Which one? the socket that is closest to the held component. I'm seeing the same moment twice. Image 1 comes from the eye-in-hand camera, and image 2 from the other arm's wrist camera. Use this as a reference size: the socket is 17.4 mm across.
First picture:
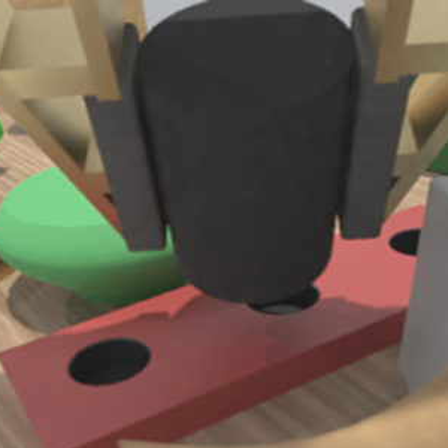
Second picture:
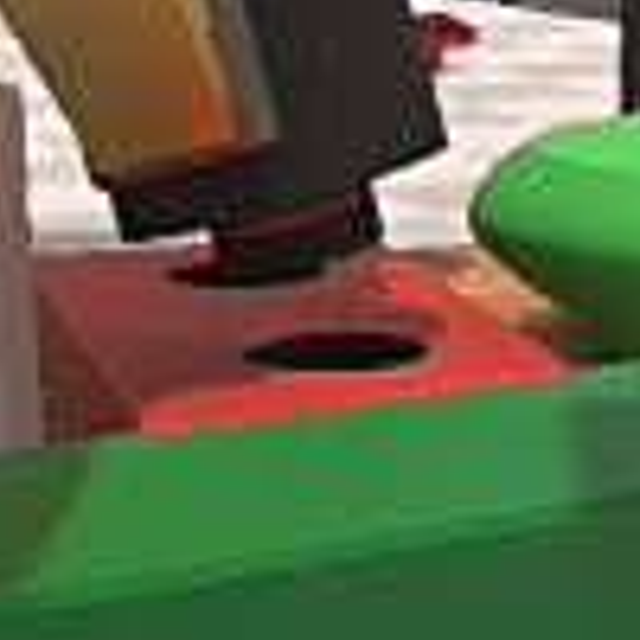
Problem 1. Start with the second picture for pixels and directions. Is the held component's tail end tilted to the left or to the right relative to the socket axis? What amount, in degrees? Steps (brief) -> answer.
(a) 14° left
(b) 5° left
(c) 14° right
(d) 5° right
Leading end at [304, 260]
10 mm back along its center line: [275, 159]
If it were straight, that would be at [302, 155]
The difference has a component of 26.7 px to the left
At about 10.5 px/mm, that's 26.7 / 10.5 = 2.5 mm
Its tail end leans asin(2.5 / 10) = 14° that way, so its leading end points to the right
Final answer: a

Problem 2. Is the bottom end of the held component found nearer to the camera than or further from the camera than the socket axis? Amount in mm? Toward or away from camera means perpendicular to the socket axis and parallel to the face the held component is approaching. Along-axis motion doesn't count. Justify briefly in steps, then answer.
The second picture: leading end at [304, 260], socket at [336, 351]
The first picture: leading end at [254, 274], socket at [282, 295]
Let g be the gap along the axis, d the offset away from the second picture's camera, and s the offset to the right in the second picture
s ≈ -2.8 mm
In the second picture it looks 8.8 mm out along the axis: 0.98 g + 0.21 d = 8.8
In the first picture it looks -5.9 mm across the axis (right is positive): -0.94 d - 0.34 s = -5.9
Solving: g = 7.4 mm, d = 7.3 mm
Final answer: further, 7.3 mm

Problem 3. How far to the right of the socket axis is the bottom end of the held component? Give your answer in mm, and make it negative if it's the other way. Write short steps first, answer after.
Leading end at [304, 260], socket at [336, 351]
Gap along the axis ≈ 7.5 mm
Pushed straight in, it lands at [306, 336]
Its miss has a component of 28.8 px to the left
Scale that way ≈ 10.43 px/mm
Offset = 28.8 / 10.43 = 2.8 mm
Final answer: -2.8
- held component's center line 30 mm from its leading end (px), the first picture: [247, 115]
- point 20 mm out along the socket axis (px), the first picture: [279, 198]
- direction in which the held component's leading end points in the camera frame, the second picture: [0.27, 0.93, 0.26]
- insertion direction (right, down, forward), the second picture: [0.02, 0.95, 0.32]
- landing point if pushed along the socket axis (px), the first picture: [256, 307]
